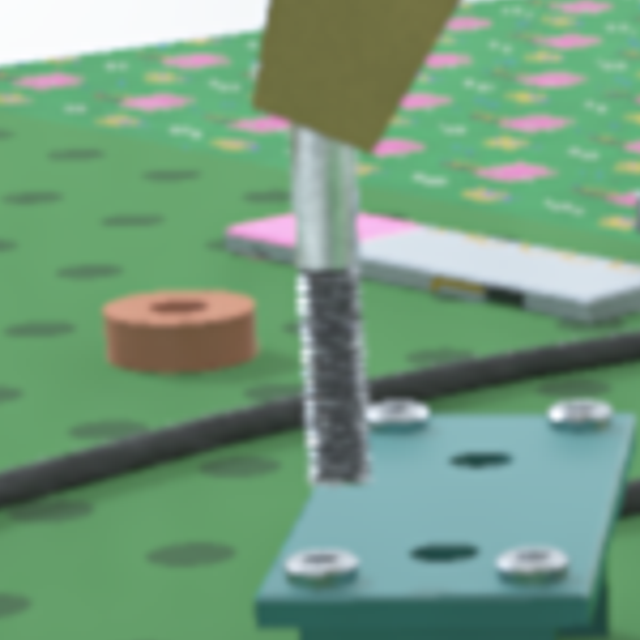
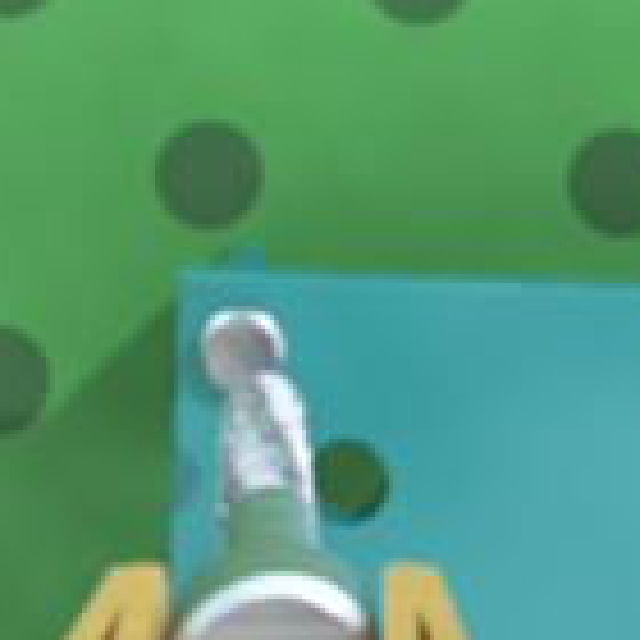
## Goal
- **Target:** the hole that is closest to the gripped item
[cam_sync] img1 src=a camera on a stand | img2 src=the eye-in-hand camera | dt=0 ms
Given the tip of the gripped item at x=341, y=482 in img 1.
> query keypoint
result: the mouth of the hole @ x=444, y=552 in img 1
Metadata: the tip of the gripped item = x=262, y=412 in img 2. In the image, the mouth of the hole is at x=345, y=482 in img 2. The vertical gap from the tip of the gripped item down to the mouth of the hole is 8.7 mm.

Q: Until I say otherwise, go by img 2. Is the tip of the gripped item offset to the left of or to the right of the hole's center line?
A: left

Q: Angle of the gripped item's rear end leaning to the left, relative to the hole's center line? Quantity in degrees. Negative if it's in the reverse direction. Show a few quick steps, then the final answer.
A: Tip at x=262, y=412
30 mm back along its center line: x=270, y=610
If it were straight, that would be at x=210, y=614
The difference has a component of 59.1 px to the right
At about 18.28 px/mm, that's 59.1 / 18.28 = 3.2 mm
Its rear end leans asin(3.2 / 30) = 6° that way, so its tip points to the left
Answer: -6

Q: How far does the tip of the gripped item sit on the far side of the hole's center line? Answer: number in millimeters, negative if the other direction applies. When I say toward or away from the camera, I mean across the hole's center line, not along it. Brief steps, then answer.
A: Img 2: tip at x=262, y=412, hole at x=345, y=482
Img 1: tip at x=341, y=482, hole at x=444, y=552
Let g be the gap along the axis, d the offset away from img 2's camera, and s the offset to the right in img 2
s ≈ -7.2 mm
In img 2 it looks -4.1 mm out along the axis: 0.38 g + 0.92 d + 0.07 s = -4.1
In img 1 it looks 7.0 mm out along the axis: 0.96 g - 0.07 d + 0.27 s = 7.0
Solving: g = 8.8 mm, d = -7.5 mm
Answer: -7.5

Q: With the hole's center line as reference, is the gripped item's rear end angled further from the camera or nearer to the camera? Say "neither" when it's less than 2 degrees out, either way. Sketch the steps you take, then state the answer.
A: Tip at x=262, y=412
30 mm back along its center line: x=270, y=610
If it were straight, that would be at x=210, y=614
The difference has a component of 12.3 px nearer to the camera
At about 18.72 px/mm, that's 12.3 / 18.72 = 0.7 mm
Its rear end leans asin(0.7 / 30) = 1° that way, so its tip points further from the camera
Answer: neither
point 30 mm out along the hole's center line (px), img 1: x=426, y=244
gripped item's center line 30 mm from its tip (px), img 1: x=323, y=159
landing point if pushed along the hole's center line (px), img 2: x=273, y=372
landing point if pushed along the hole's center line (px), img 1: x=347, y=571

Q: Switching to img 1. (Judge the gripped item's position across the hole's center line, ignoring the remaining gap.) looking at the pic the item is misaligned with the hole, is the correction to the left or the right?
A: to the right

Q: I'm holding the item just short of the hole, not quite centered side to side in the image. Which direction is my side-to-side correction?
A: Rightward.
